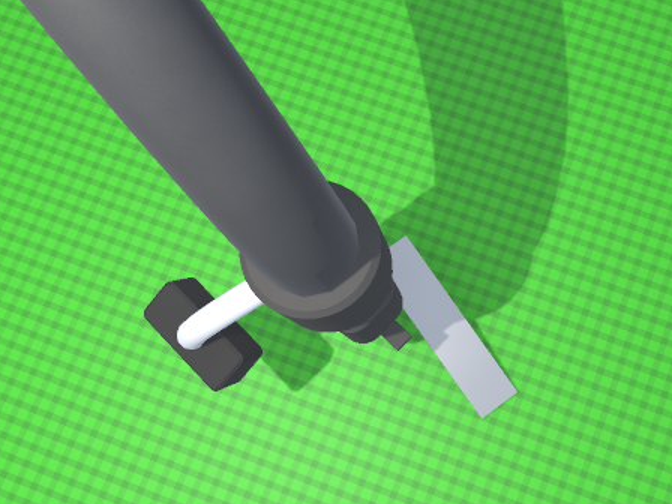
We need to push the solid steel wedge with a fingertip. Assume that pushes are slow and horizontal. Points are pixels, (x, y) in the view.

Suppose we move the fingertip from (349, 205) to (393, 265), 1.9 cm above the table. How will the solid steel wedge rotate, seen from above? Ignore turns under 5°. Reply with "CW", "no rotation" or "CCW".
no rotation
